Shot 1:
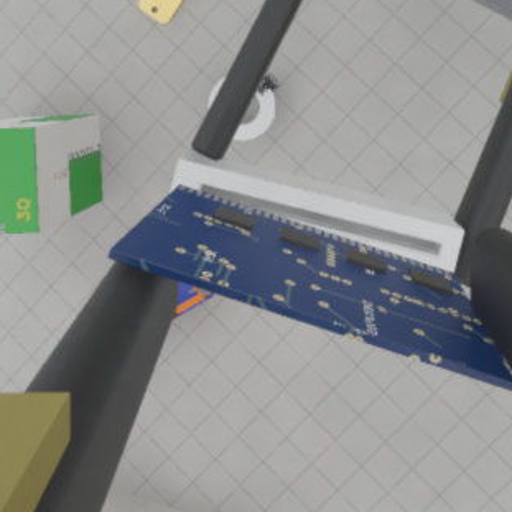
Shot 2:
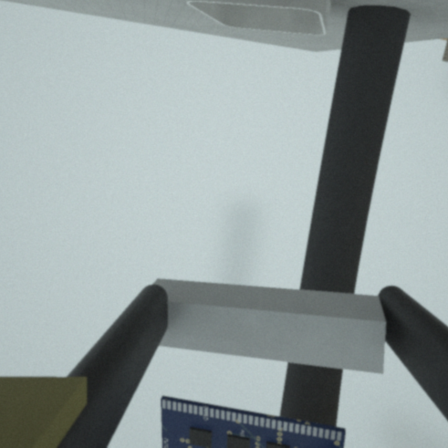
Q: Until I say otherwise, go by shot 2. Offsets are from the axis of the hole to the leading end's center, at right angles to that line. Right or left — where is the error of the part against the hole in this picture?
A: Left
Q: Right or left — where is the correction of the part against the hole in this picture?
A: Right
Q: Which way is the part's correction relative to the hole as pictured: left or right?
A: Right
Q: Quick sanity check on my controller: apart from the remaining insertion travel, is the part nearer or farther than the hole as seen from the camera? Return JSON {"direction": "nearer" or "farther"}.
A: {"direction": "nearer"}
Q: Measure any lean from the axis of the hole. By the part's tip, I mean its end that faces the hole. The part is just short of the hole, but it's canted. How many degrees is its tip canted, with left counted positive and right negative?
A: -4°
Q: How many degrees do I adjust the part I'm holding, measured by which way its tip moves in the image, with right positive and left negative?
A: -4°
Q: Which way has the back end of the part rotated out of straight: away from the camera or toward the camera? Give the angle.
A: Away from the camera, 2°
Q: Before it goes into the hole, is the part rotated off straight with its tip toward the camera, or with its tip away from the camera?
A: It's rotated with its tip toward the camera.
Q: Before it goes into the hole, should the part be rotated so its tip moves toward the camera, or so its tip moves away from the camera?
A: It should be rotated so its tip moves away from the camera.
